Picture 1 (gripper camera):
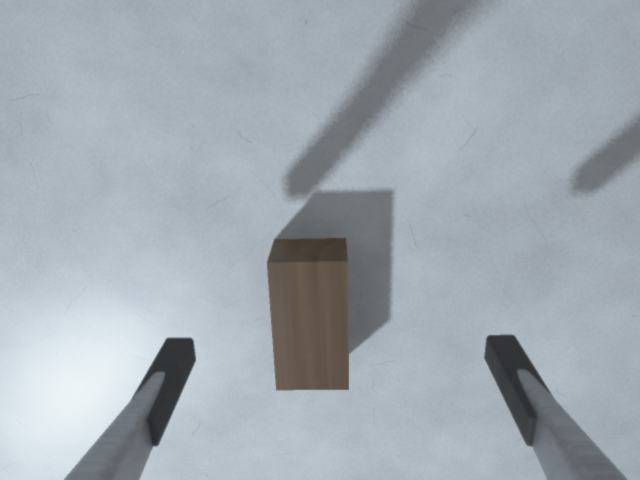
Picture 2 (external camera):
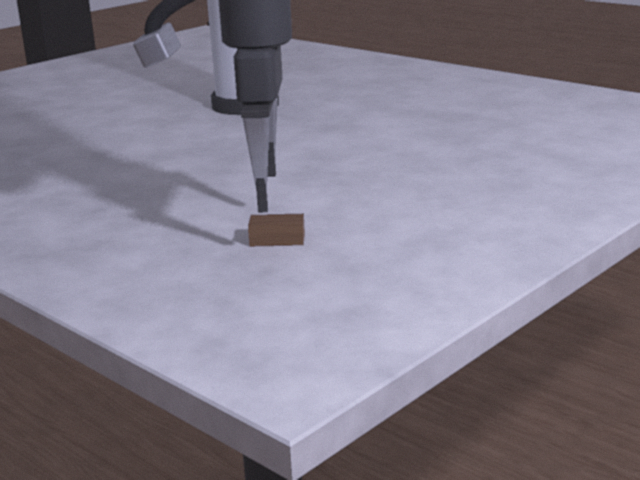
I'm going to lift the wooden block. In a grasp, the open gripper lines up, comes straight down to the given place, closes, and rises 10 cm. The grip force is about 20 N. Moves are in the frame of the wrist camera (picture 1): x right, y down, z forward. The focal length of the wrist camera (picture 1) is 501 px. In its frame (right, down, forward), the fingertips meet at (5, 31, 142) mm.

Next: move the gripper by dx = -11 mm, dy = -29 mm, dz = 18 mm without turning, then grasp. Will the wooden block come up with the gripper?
No.

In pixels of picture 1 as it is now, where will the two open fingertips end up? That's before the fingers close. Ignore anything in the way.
(176, 246) and (432, 242)

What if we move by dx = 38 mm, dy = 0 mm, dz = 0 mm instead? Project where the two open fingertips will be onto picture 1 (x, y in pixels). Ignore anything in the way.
(327, 349) and (619, 347)

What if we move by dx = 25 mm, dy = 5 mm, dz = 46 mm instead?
(292, 334) and (511, 332)

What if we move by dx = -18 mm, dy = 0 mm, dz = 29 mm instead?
(164, 331) and (404, 329)

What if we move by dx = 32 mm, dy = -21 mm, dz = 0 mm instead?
(307, 275) and (598, 271)
